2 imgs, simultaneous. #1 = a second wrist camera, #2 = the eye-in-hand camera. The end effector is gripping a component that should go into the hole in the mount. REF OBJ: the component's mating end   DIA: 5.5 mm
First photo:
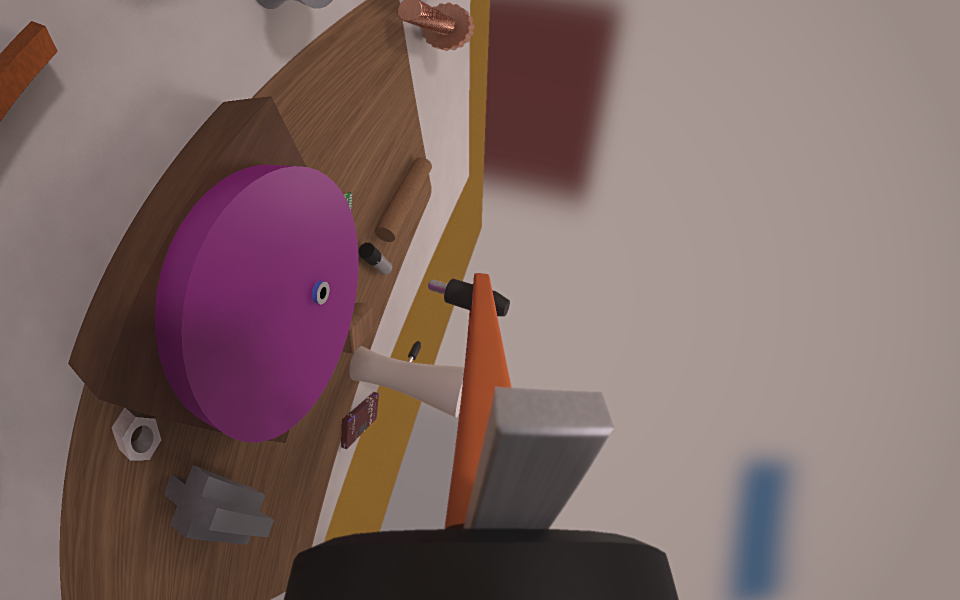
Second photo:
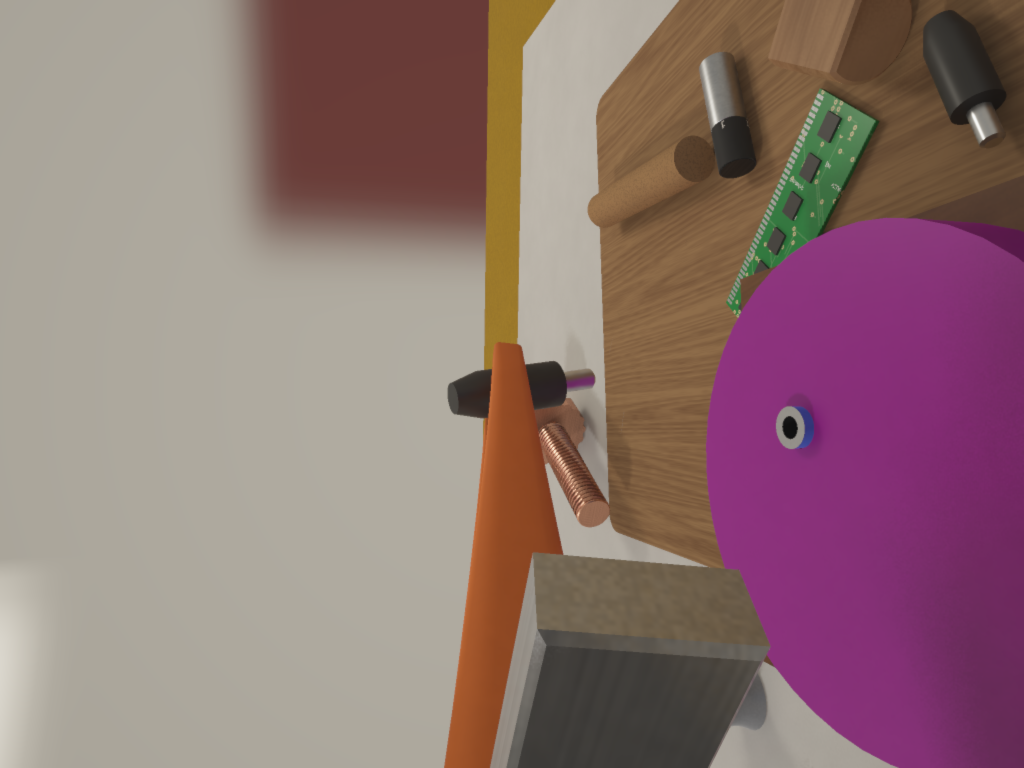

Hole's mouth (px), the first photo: [323, 293]
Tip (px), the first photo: [430, 284]
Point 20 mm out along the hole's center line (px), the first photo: [360, 302]
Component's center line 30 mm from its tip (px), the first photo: [487, 302]
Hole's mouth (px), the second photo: [790, 427]
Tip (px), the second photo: [591, 378]
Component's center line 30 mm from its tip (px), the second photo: [488, 393]
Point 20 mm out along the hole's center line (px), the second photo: [719, 429]
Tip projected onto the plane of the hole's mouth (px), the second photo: [735, 377]
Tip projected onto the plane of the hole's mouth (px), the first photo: [351, 267]
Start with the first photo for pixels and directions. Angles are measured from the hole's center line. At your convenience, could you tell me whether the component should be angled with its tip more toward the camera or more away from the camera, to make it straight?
Toward
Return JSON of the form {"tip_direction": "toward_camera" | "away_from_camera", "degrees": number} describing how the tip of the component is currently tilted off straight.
{"tip_direction": "away_from_camera", "degrees": 10.2}
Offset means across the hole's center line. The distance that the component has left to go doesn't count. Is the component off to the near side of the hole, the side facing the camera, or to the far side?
far
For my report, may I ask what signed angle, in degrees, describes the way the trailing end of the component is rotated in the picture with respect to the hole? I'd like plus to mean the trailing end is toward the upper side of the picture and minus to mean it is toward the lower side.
-5.1°
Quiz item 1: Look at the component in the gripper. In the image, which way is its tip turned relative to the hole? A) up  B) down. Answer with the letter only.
A
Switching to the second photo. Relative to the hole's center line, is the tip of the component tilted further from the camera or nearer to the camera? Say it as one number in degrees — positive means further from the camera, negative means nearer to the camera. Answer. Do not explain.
8.8
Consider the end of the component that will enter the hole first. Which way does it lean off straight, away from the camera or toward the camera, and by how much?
Away from the camera, 8.8°
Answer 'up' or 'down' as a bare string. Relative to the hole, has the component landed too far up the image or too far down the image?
up
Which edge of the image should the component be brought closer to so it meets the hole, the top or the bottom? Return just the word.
bottom
